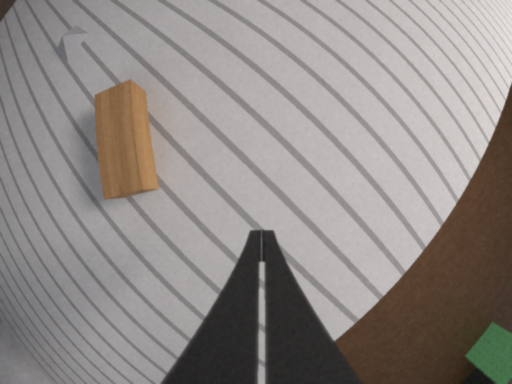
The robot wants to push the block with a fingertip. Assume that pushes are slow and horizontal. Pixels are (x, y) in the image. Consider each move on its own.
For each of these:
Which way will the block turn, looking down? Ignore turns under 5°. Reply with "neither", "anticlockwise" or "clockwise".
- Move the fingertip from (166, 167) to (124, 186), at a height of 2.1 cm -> clockwise
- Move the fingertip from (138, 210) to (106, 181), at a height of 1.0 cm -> clockwise
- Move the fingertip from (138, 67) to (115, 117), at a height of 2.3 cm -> anticlockwise
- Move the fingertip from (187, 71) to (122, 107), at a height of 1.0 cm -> anticlockwise
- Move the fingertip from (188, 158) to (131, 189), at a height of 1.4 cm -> clockwise
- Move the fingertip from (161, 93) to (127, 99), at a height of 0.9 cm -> anticlockwise
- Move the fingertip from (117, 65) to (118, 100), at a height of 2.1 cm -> neither
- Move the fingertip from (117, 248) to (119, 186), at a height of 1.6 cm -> neither
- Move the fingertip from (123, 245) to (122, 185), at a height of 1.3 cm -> neither
